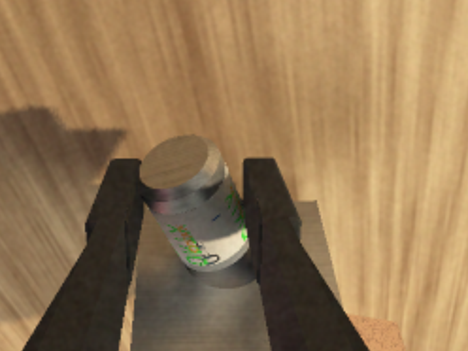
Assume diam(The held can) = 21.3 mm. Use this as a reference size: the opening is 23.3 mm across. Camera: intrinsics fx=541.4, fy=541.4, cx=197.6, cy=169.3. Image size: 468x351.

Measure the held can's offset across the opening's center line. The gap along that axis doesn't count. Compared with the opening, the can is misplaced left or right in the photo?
Left
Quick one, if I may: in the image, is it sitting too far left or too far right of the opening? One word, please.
left
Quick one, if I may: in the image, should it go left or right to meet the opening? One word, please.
right
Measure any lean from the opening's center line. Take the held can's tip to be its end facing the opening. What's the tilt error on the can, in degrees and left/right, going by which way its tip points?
20° right
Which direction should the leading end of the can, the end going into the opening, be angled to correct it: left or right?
left
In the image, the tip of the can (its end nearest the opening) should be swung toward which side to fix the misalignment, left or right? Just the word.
left
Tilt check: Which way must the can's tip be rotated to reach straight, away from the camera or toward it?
The tip must be rotated 3° toward the camera.
